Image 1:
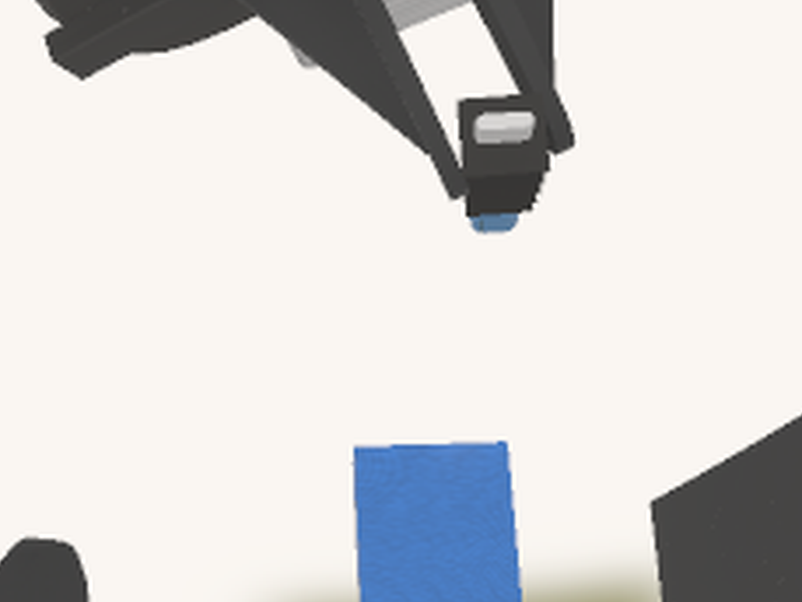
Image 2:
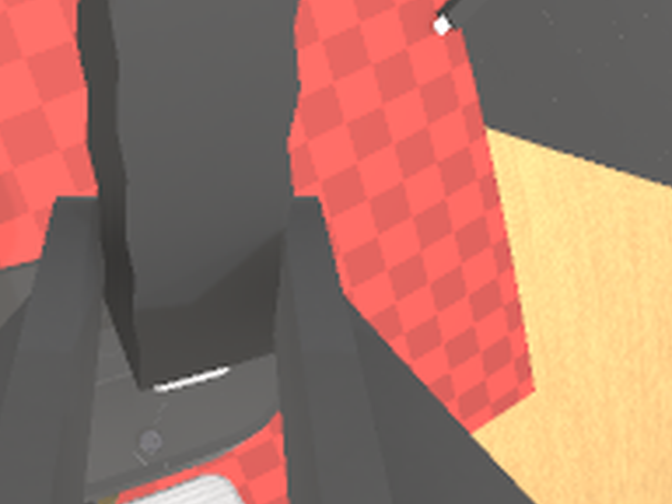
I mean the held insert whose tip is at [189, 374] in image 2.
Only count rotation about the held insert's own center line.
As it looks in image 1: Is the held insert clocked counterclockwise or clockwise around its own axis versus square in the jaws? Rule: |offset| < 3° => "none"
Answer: Clockwise
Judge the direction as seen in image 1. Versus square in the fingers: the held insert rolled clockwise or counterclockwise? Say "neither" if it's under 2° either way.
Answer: Clockwise
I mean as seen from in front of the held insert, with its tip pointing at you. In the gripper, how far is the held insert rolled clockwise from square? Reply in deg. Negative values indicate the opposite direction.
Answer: 19
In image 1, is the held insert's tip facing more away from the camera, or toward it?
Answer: Toward
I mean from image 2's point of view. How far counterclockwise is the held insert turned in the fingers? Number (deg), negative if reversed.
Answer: 19
